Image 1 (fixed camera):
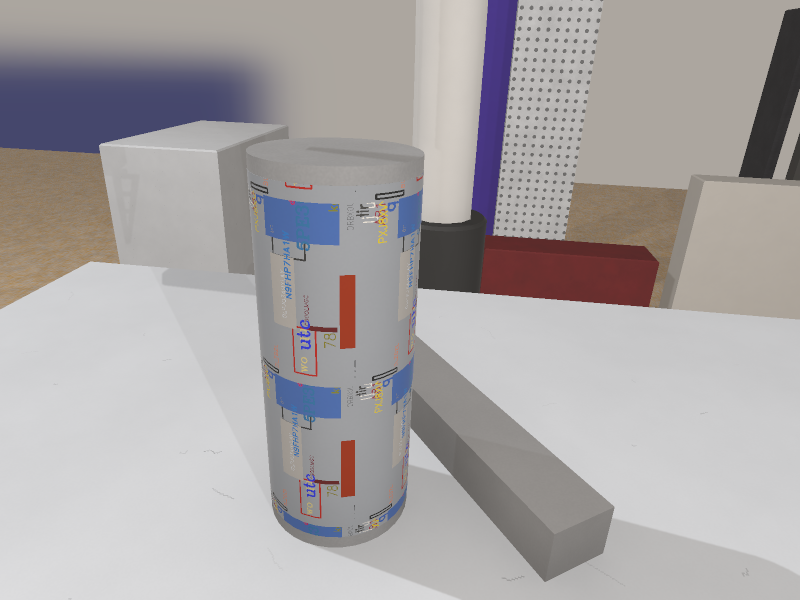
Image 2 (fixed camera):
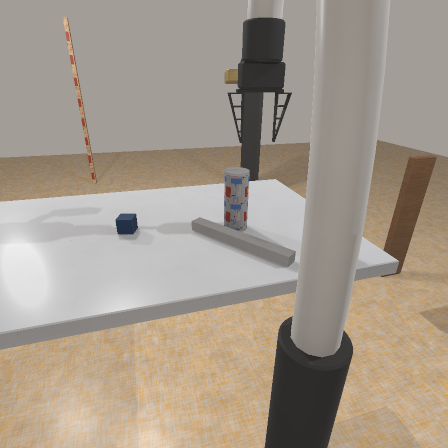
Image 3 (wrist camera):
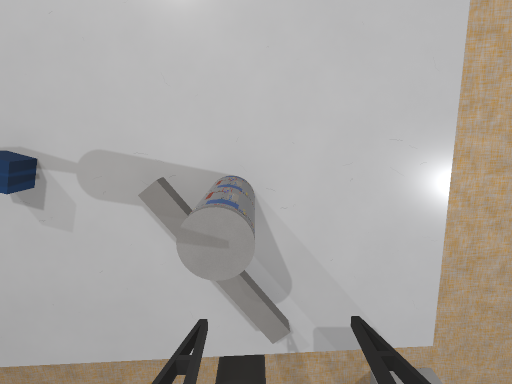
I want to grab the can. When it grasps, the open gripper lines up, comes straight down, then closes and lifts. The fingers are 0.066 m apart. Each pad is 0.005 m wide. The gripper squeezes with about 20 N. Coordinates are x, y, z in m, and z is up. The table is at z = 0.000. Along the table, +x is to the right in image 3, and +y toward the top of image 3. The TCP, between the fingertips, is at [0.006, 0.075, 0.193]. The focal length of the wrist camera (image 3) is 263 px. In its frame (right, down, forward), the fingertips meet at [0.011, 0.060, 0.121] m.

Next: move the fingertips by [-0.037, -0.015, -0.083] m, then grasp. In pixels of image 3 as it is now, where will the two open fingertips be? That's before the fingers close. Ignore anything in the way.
[179, 266] and [264, 265]

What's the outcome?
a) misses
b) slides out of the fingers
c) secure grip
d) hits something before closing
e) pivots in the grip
b
